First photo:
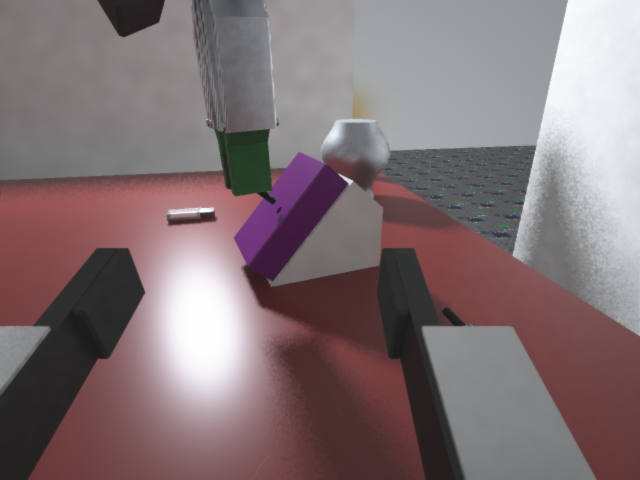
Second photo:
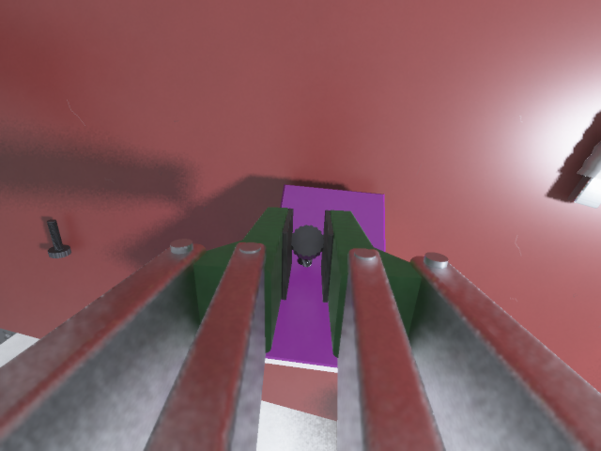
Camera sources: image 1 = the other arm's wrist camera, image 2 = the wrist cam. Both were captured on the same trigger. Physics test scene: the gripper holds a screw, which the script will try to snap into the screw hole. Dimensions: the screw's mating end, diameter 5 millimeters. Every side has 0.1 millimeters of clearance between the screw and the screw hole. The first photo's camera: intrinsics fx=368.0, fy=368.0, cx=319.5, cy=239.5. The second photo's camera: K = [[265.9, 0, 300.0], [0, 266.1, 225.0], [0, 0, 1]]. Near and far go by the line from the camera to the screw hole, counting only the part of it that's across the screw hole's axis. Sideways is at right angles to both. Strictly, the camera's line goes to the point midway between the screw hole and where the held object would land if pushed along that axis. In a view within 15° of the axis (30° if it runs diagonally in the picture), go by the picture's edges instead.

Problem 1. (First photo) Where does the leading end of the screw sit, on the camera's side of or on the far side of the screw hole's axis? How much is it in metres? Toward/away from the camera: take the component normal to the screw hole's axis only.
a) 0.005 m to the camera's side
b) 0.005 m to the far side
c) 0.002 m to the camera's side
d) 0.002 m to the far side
d
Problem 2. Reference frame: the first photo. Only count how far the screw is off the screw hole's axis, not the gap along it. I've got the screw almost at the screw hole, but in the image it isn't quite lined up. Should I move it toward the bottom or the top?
bottom
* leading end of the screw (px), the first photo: (274, 201)
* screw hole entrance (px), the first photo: (279, 210)
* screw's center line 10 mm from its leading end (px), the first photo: (262, 193)
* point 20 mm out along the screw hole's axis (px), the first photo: (255, 193)
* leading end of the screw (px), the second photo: (306, 261)
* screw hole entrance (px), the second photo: (302, 259)
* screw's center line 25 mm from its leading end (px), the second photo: (307, 240)
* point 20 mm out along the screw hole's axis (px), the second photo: (302, 243)
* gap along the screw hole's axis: 0.005 m
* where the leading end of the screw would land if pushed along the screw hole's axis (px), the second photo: (306, 265)
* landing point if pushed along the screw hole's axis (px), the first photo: (280, 206)
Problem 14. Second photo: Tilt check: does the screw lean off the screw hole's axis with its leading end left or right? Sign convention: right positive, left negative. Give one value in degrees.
0
